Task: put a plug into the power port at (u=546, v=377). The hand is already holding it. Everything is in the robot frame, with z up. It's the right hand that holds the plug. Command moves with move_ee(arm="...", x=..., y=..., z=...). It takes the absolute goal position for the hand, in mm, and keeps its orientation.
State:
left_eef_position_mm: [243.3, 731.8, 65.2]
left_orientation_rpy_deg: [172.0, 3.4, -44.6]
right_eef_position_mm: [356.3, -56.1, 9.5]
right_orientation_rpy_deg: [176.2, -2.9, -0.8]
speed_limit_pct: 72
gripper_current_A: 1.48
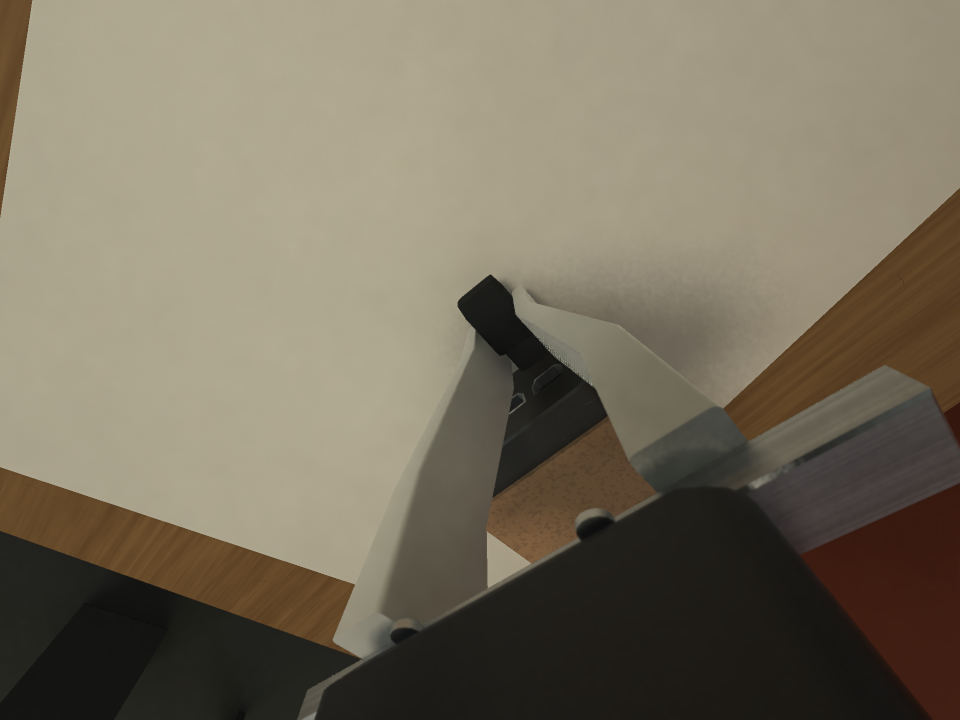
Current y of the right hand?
-56.1 mm
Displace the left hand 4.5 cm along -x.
move_ee(arm="left", x=198.3, y=731.8, z=65.2)
